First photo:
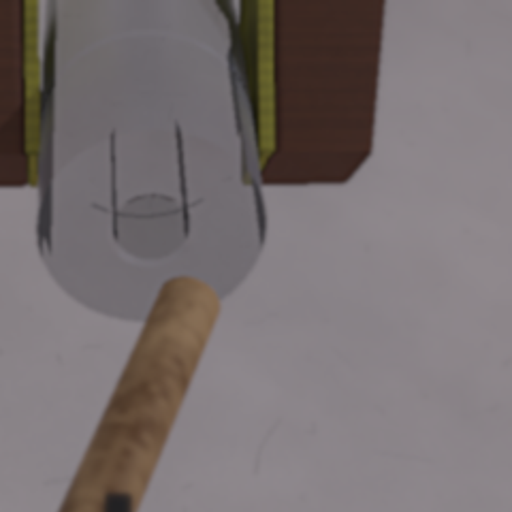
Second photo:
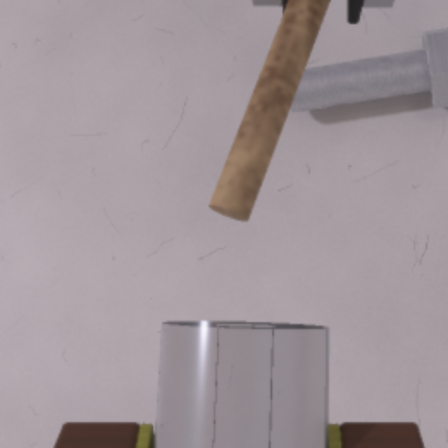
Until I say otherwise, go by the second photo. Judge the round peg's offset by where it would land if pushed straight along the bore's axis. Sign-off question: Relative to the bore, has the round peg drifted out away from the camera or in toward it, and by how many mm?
In toward the camera, 2 mm
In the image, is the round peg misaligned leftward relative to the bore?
Yes
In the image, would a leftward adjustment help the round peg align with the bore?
No
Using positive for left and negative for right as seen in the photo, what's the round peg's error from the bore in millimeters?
+3 mm
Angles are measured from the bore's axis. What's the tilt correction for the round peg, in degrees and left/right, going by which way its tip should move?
18° right
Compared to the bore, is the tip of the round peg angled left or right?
Left.
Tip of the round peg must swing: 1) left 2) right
2
